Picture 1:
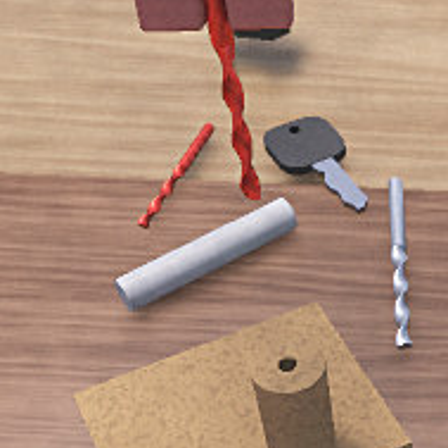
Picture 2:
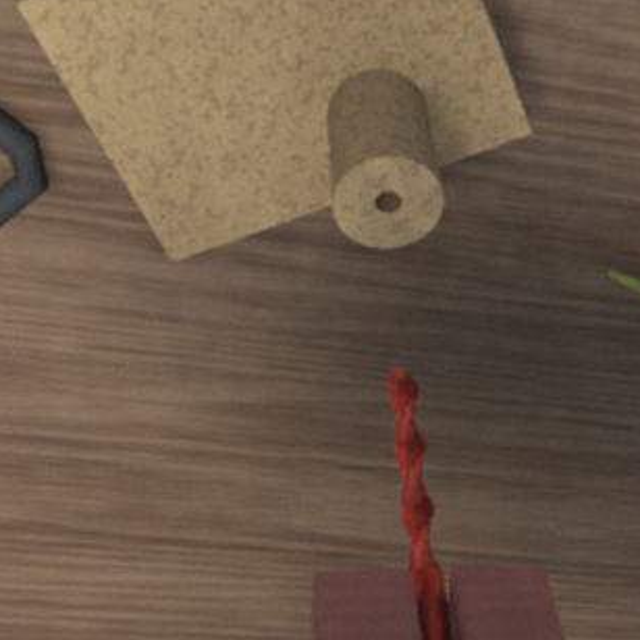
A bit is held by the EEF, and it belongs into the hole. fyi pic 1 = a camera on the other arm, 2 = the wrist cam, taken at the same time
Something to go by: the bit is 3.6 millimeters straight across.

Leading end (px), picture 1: (251, 196)
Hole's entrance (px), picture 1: (287, 364)
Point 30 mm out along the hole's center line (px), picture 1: (267, 257)
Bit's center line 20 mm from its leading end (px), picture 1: (232, 95)
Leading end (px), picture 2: (402, 377)
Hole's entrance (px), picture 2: (388, 203)
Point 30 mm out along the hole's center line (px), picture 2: (404, 337)
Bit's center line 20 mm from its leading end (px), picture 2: (417, 505)
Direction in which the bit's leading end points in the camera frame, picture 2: [-0.10, -0.53, 0.84]
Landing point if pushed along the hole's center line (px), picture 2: (380, 183)
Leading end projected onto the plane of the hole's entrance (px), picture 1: (281, 352)
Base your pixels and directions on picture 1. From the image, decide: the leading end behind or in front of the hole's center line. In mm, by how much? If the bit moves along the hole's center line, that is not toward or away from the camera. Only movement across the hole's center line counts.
Behind, 3.6 mm
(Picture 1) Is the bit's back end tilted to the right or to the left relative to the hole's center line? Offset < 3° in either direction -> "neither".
neither
